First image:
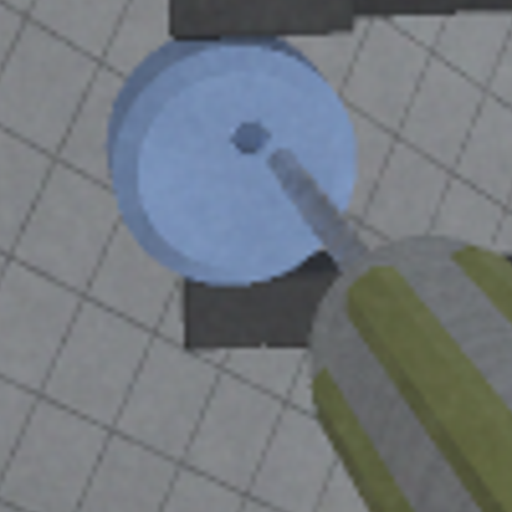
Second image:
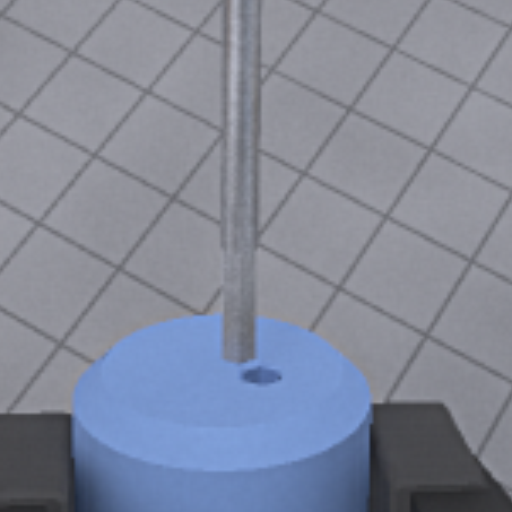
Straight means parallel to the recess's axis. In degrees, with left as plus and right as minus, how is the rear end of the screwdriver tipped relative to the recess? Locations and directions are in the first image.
-2°
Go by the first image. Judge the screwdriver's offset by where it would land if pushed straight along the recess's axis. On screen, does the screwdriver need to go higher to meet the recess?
Yes
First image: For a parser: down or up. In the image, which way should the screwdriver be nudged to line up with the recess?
up
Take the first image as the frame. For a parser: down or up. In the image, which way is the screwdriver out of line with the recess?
down
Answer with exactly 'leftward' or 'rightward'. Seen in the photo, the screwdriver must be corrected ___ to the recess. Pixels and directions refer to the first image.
leftward
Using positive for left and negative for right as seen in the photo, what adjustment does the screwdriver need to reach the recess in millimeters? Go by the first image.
+3.0 mm
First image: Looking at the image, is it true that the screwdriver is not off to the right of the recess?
No
